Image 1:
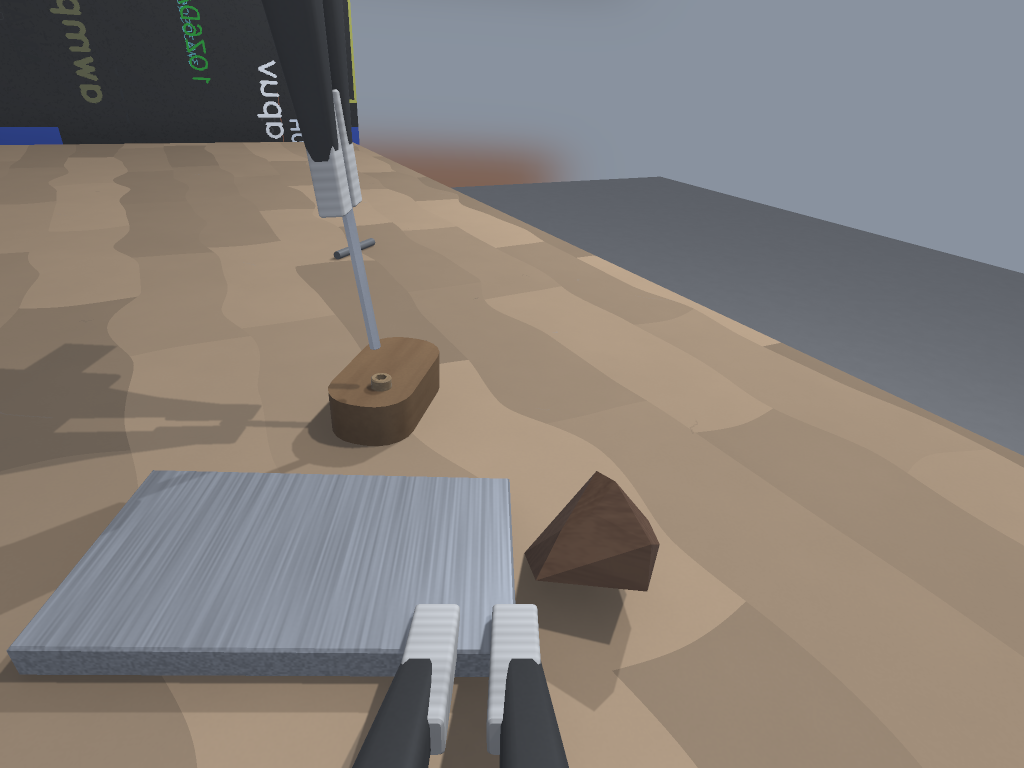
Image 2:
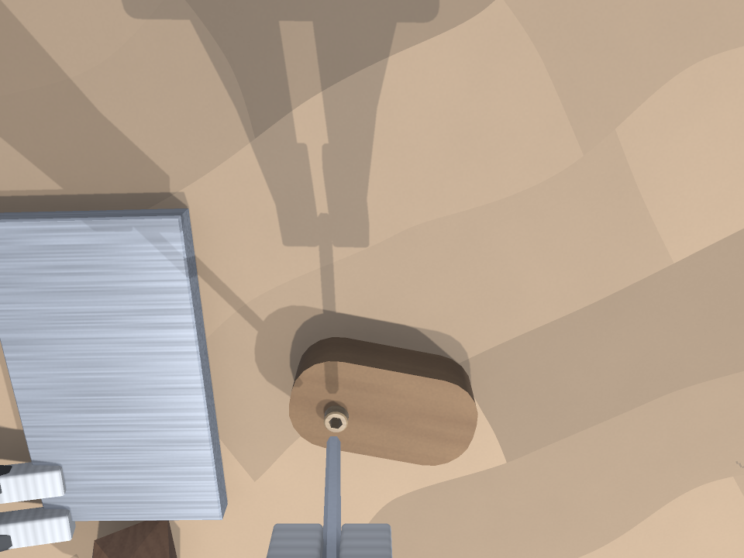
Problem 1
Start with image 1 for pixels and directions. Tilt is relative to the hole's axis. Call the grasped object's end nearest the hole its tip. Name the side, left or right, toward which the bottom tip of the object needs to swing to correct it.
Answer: left

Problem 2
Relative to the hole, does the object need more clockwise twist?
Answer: Yes.

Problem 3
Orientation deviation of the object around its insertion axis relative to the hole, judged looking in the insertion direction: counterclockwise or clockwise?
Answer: counterclockwise

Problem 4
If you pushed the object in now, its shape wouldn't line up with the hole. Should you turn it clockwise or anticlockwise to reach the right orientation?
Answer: Turn it clockwise.

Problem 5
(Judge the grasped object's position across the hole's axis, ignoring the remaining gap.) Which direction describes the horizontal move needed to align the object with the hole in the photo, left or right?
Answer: Right

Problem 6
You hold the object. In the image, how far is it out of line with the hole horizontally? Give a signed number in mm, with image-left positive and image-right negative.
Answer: +1.2 mm

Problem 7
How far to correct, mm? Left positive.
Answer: -1.2 mm

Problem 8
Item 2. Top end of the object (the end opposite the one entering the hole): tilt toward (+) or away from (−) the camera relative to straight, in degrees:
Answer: -6°
